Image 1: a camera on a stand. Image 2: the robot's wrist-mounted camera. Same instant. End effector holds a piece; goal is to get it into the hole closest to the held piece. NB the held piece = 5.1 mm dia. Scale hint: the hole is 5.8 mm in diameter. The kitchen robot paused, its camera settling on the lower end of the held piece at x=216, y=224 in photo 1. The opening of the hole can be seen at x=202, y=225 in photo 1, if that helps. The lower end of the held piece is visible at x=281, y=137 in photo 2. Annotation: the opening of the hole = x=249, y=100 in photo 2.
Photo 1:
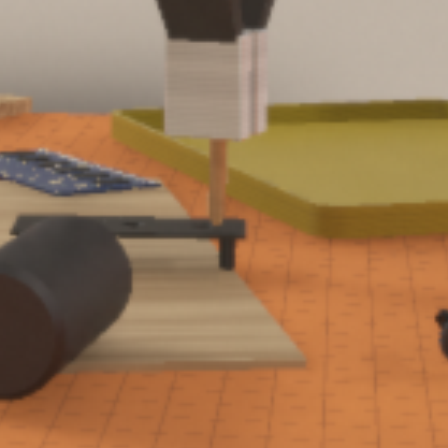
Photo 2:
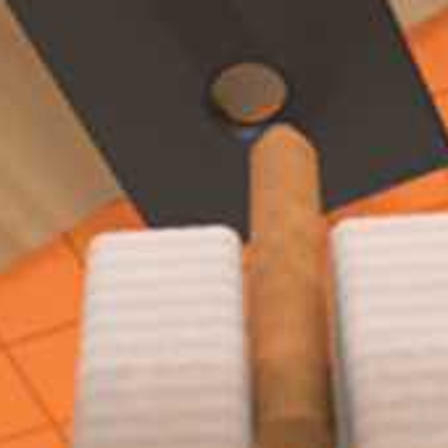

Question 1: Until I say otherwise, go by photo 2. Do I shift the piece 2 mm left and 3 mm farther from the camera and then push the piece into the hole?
No. That move goes the wrong way. Shift the piece 2 mm left and 3 mm closer to the camera. Then push it straight in.
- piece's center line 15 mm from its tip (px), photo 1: x=217, y=174
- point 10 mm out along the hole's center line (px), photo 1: x=203, y=191
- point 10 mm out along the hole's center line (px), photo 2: x=253, y=174
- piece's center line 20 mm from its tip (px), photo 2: x=289, y=308
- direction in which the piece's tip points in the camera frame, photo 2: [0.00, -0.64, 0.77]
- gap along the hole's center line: 0 mm
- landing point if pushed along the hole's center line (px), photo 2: x=281, y=136
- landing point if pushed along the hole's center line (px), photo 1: x=216, y=225
